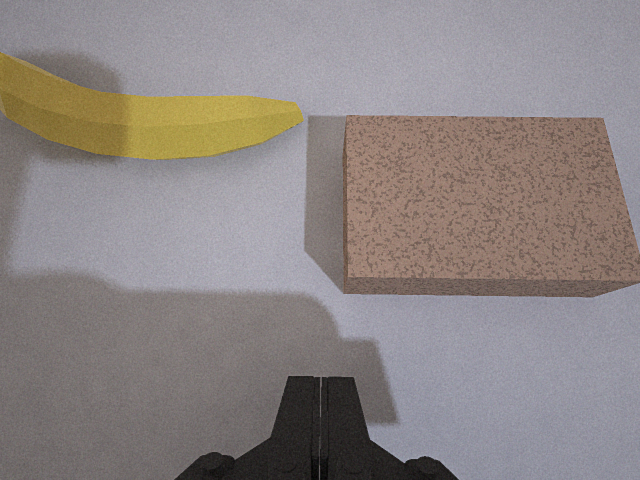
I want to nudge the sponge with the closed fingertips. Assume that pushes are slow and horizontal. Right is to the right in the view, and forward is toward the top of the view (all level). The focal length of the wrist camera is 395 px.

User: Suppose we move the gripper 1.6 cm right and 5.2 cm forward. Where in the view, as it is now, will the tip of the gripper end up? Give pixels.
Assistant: (367, 236)

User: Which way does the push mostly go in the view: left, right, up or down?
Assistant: up

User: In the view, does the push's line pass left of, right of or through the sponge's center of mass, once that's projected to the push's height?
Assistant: Left of it

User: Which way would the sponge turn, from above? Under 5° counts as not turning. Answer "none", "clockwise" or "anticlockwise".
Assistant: clockwise

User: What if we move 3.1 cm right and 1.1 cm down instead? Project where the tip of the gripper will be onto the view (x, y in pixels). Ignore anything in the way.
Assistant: (417, 400)

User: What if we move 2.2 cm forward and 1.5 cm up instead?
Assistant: (320, 320)

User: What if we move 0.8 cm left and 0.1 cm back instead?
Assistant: (292, 404)

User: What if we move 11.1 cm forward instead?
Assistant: (320, 94)

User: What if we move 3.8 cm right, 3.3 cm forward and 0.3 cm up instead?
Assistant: (441, 291)
